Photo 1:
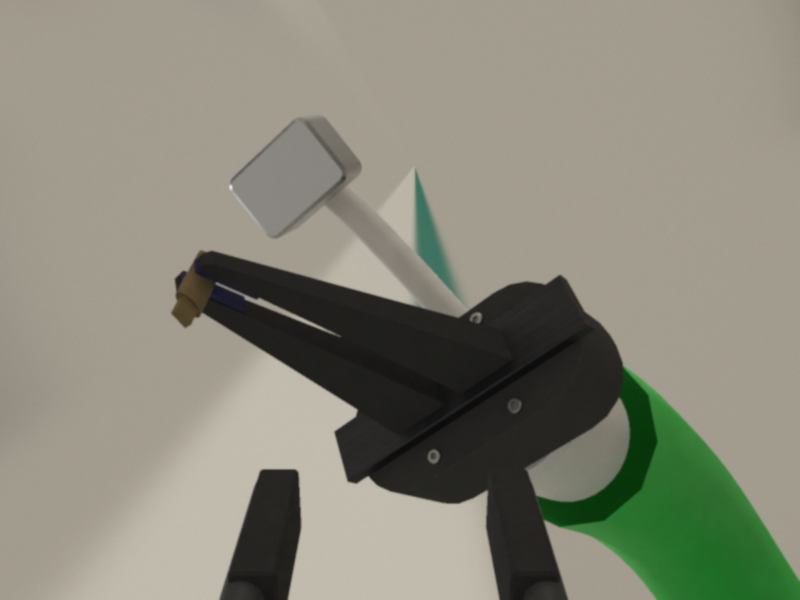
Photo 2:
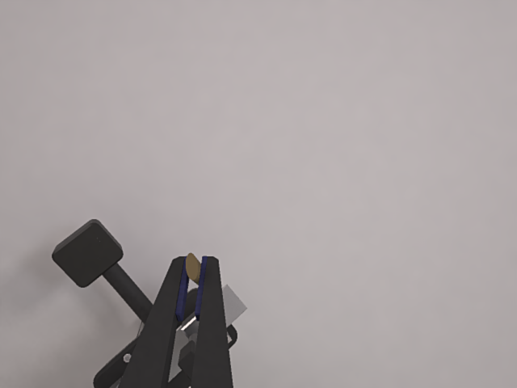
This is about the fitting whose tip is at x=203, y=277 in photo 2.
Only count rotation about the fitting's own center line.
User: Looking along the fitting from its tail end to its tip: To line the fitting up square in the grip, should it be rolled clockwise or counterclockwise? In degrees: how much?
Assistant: Clockwise, 9°
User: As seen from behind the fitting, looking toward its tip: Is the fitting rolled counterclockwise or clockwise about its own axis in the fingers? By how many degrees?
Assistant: Counterclockwise, 9°
